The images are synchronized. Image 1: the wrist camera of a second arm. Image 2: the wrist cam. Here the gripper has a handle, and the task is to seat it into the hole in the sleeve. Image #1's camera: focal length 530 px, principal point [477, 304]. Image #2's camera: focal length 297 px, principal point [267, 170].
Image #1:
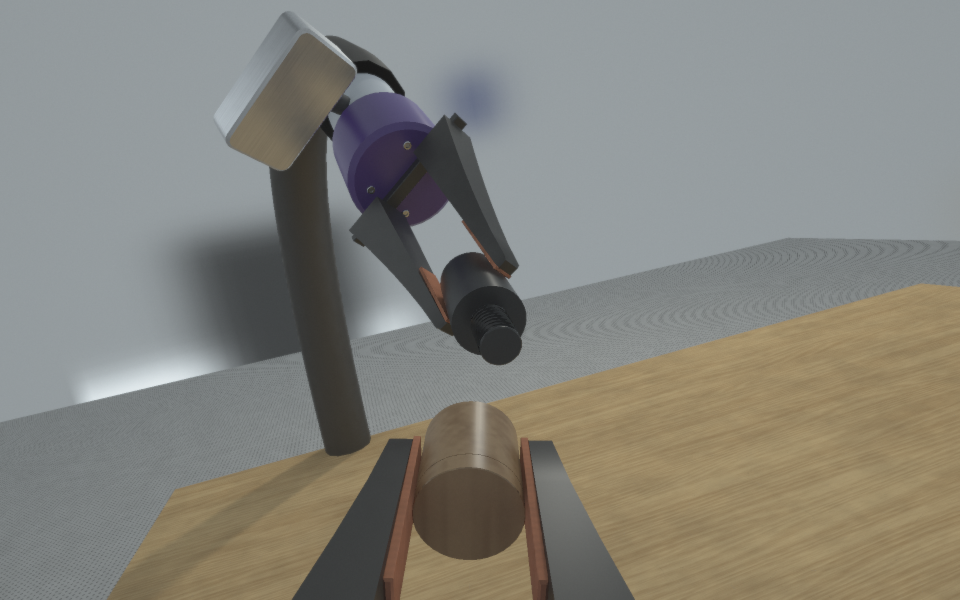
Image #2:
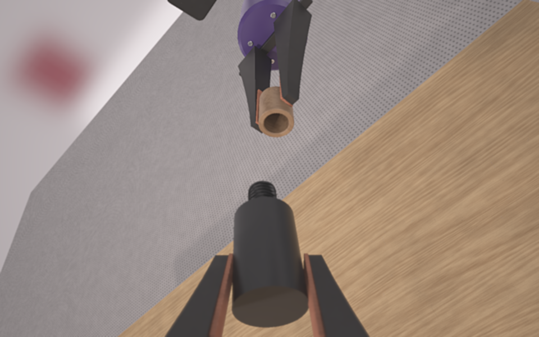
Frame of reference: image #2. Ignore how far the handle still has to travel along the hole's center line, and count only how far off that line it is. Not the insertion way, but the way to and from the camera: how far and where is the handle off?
5 mm too far from the camera
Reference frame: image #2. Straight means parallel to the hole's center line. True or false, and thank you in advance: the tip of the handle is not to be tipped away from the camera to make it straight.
True
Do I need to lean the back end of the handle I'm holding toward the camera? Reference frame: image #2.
No.
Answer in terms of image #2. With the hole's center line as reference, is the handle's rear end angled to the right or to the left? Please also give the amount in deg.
Right, 4°
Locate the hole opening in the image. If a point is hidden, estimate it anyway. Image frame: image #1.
[471, 441]
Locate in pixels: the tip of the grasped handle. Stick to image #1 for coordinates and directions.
[501, 346]
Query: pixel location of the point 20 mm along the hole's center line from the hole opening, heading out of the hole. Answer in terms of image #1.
[472, 402]
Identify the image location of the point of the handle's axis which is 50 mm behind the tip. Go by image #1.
[477, 295]
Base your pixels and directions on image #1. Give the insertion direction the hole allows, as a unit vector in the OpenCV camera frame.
[-0.01, 0.32, -0.95]
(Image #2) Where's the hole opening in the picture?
[276, 124]
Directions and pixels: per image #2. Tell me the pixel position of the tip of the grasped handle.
[261, 191]
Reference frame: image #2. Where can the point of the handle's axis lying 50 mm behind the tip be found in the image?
[267, 267]
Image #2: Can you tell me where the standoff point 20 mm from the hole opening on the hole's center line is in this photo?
[276, 143]
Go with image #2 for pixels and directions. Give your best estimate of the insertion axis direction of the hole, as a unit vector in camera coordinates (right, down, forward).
[0.00, -0.73, 0.69]
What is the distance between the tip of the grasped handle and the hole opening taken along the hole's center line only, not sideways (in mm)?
54 mm
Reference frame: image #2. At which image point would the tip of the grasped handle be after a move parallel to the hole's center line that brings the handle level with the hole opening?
[263, 129]
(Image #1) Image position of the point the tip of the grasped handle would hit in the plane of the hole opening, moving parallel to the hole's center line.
[508, 430]
